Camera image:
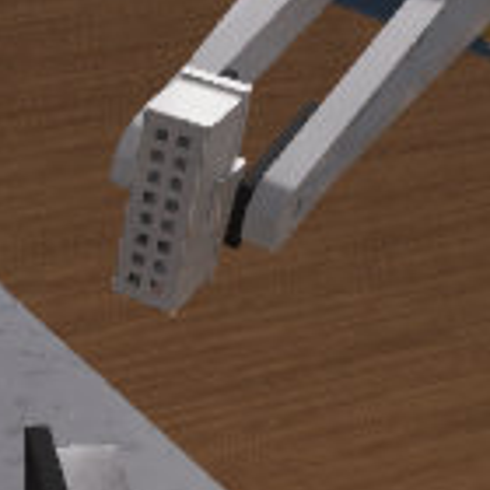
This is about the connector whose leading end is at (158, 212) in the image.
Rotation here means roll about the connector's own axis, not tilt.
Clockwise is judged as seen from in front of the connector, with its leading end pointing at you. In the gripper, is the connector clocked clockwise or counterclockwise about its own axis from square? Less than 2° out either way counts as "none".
counterclockwise
